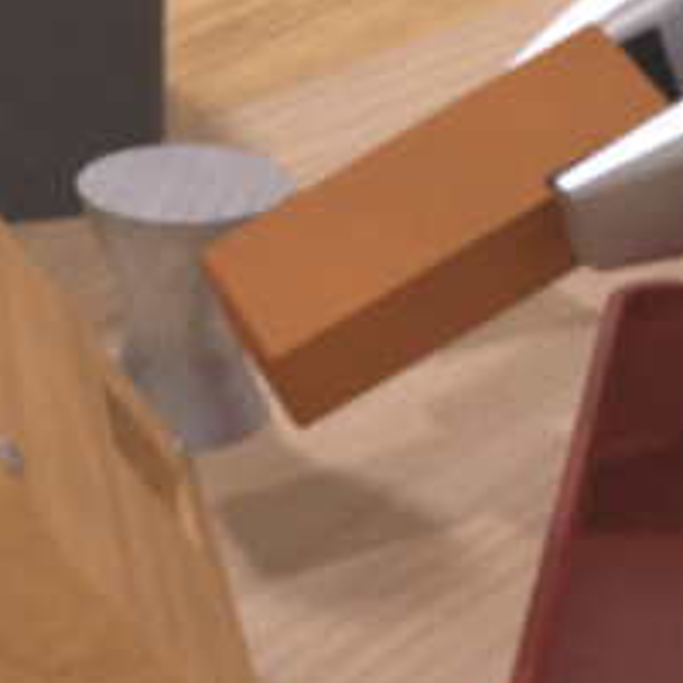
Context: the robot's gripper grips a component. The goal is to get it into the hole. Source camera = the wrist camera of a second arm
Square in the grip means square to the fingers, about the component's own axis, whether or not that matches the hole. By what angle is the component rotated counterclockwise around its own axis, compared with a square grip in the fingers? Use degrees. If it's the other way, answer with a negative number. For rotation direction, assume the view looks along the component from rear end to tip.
31
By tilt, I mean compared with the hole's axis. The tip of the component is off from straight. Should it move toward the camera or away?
away
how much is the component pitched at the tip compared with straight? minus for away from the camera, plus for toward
+11°
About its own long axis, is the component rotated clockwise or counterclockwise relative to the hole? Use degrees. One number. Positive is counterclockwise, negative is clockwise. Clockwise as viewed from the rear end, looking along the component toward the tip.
31
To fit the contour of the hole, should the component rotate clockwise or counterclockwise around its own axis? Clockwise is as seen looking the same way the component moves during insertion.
Clockwise
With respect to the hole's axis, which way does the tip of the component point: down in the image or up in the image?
Up
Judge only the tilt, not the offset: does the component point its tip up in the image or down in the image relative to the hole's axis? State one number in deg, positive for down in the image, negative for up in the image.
-3
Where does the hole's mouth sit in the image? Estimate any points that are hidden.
[149, 462]
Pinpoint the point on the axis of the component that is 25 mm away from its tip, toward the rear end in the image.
[405, 252]
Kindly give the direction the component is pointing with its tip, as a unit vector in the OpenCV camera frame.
[-0.86, 0.51, 0.06]
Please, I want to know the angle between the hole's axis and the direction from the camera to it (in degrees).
79 deg
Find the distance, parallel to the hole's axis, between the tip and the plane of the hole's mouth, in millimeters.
20.9 mm
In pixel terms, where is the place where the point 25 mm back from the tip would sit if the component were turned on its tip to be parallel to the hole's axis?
[402, 241]
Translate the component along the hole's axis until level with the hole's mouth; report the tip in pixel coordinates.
[126, 426]
